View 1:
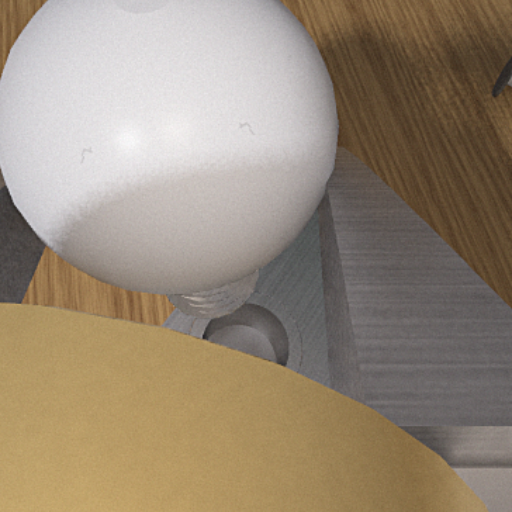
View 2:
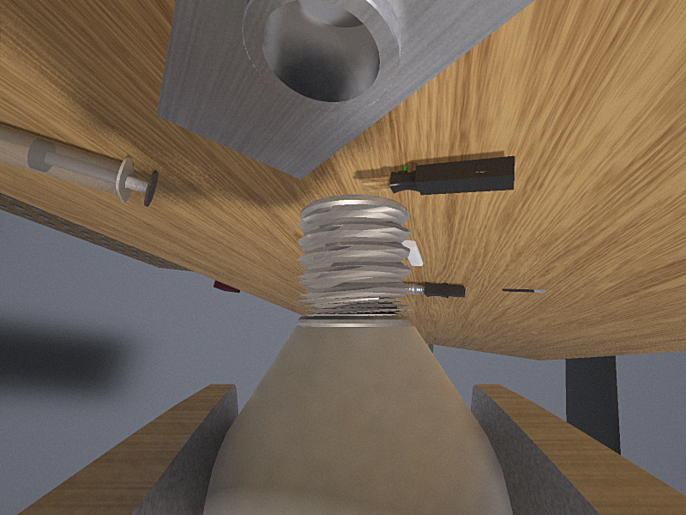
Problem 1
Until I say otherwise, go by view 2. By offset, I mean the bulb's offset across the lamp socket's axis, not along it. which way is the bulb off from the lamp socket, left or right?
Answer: right
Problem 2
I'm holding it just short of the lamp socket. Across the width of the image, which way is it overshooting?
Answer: To the right.
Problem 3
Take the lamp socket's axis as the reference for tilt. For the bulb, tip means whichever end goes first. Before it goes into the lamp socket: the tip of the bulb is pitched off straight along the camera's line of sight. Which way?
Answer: Toward the lens
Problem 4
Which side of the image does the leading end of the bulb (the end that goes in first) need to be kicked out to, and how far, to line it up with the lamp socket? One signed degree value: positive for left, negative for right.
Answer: -10°
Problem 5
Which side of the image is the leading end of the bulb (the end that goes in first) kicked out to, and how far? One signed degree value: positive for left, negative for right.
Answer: 10°
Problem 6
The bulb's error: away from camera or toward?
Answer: Away from the camera.
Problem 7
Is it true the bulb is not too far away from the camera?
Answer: No
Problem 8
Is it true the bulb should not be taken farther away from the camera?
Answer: Yes
